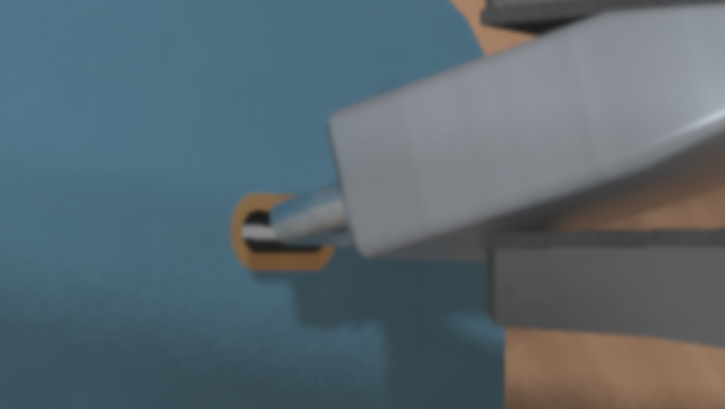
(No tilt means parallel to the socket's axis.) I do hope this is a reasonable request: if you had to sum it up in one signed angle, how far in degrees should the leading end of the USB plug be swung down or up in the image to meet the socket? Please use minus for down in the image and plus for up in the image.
+15°

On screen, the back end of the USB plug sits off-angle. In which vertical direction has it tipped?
Up

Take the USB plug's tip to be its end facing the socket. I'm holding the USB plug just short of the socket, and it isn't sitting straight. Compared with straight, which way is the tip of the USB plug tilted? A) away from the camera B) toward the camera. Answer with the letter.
B

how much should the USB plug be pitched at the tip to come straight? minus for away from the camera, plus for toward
-5°

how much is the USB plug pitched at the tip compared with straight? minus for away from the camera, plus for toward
+5°

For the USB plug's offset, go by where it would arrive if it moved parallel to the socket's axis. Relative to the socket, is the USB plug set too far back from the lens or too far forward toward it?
Too far forward toward the lens, 7.9 mm.
